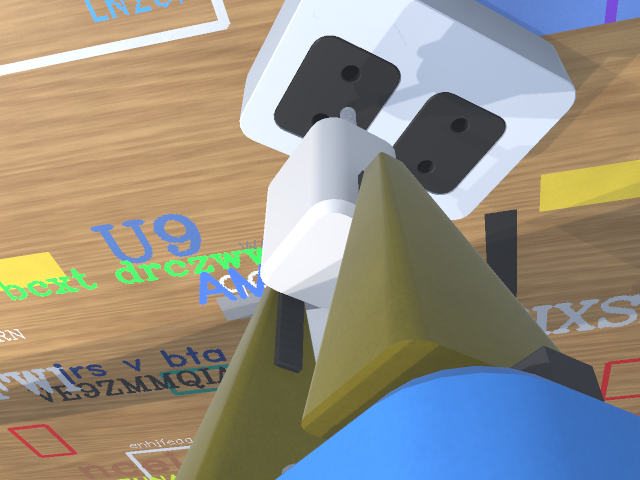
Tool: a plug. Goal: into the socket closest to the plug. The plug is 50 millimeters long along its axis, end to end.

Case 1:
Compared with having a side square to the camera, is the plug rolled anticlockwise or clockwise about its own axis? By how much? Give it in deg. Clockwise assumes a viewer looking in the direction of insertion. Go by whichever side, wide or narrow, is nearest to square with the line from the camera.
Clockwise, 33°

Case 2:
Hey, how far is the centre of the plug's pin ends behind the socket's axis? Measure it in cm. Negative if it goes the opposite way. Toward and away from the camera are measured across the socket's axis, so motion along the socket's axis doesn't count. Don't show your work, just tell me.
0.11

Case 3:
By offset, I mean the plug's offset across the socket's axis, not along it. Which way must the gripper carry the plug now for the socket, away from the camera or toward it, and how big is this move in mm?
Toward the camera, 1.1 mm.

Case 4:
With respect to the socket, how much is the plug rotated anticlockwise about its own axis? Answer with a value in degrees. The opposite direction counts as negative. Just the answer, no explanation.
-4

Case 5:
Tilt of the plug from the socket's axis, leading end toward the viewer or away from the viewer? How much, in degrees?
0°

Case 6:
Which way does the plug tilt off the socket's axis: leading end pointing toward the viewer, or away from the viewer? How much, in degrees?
0°
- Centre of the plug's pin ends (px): (329, 136)
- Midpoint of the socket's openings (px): (335, 98)
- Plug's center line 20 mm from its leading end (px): (330, 181)
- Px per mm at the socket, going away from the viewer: 2.8
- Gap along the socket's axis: 1.77 cm
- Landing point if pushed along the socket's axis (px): (329, 101)
